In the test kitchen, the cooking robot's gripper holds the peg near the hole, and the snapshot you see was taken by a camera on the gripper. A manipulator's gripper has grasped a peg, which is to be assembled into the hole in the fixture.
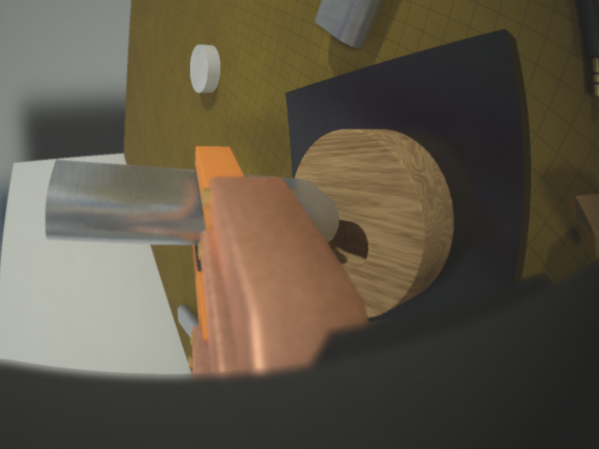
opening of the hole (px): [338, 241]
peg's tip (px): [313, 209]
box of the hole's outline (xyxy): [313, 217, 368, 267]
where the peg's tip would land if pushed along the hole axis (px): [331, 206]
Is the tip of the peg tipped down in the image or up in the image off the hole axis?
down
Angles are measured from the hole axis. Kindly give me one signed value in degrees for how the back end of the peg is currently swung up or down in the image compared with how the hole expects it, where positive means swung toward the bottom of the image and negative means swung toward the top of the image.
-9°
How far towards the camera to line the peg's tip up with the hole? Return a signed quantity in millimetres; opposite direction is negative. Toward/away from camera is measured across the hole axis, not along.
+0.3
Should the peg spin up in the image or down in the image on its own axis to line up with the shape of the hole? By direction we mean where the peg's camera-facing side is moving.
up
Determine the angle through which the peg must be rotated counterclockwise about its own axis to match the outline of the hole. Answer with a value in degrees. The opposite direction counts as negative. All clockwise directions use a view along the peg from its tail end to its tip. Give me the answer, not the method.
+25
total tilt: 9°
